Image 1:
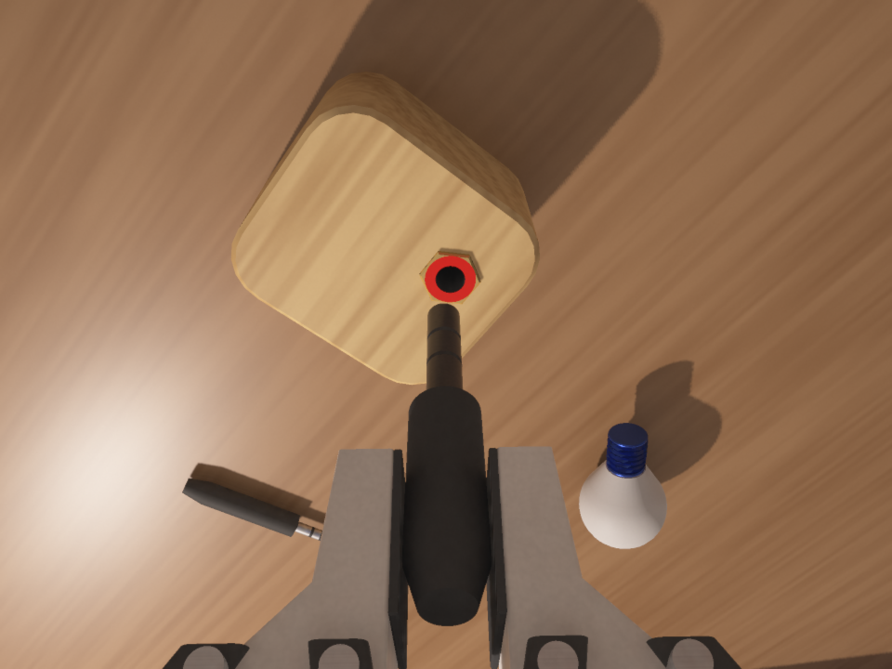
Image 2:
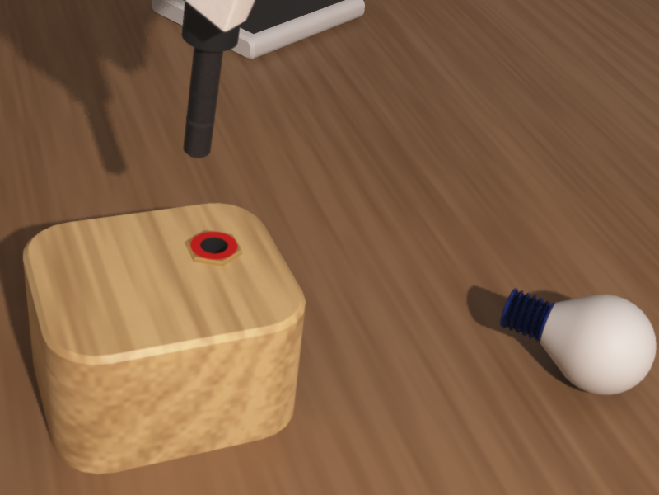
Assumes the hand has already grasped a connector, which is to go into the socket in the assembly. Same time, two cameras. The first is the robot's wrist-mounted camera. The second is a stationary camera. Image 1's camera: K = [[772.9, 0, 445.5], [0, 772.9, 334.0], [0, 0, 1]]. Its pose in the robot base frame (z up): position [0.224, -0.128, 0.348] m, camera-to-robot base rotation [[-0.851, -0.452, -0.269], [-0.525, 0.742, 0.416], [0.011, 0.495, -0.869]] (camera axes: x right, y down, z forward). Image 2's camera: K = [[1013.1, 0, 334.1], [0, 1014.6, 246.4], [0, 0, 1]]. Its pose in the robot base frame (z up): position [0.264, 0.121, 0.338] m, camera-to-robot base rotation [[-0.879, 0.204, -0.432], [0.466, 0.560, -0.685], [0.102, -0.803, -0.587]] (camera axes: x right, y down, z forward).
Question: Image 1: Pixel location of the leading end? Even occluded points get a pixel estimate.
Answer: (443, 314)

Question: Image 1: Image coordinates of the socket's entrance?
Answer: (450, 279)

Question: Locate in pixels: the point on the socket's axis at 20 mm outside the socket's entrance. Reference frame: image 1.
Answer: (451, 321)

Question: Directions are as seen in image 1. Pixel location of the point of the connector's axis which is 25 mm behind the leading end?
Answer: (444, 395)

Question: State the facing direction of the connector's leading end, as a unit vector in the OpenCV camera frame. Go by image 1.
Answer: [-0.01, -0.57, 0.82]

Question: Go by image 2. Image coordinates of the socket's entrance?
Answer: (214, 245)

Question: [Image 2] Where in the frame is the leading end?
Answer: (196, 152)

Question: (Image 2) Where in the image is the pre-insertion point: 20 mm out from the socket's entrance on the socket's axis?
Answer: (216, 177)

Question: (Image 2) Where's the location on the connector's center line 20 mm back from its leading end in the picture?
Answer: (205, 78)

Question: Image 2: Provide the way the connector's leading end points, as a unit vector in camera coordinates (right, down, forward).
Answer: [-0.18, 0.76, 0.62]

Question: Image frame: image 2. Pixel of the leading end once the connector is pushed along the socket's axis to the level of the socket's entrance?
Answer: (194, 241)

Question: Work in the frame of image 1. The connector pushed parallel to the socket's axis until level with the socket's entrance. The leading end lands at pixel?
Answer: (442, 260)

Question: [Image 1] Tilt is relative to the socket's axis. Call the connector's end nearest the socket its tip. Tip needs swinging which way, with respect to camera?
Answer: Away from the camera.

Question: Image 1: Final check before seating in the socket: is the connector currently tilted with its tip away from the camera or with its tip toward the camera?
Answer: It is tilted with its tip 5° toward the camera.

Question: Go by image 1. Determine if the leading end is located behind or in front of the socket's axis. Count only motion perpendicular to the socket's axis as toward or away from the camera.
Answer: in front

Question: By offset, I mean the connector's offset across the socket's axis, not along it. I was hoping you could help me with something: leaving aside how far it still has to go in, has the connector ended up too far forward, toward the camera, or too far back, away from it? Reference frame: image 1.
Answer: forward
